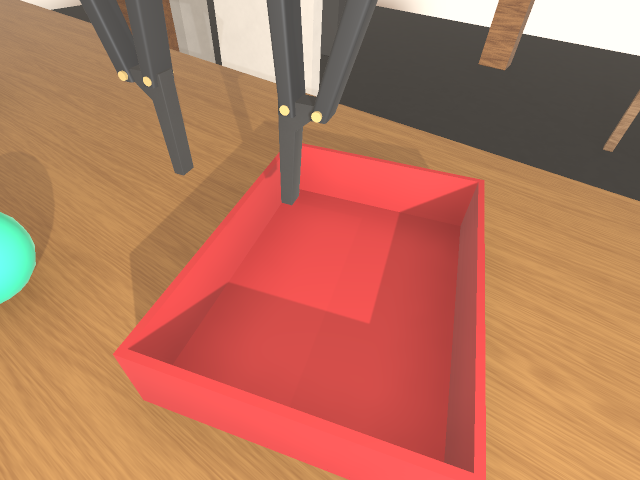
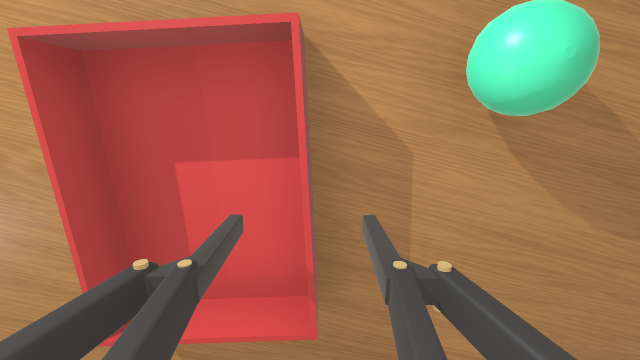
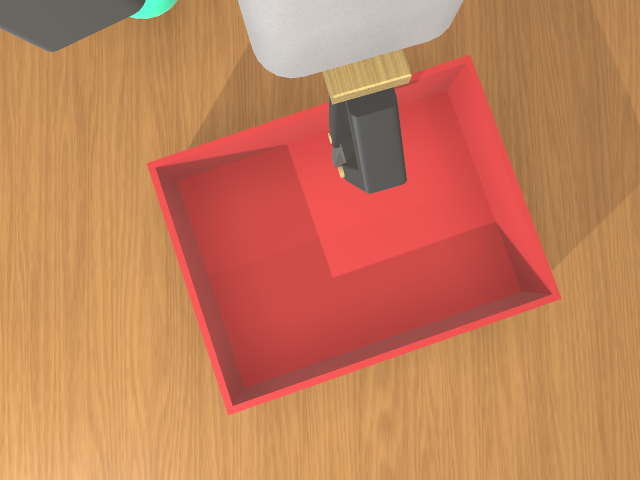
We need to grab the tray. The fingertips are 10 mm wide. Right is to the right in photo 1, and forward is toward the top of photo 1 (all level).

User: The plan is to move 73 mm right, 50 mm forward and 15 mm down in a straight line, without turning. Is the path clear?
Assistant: Yes
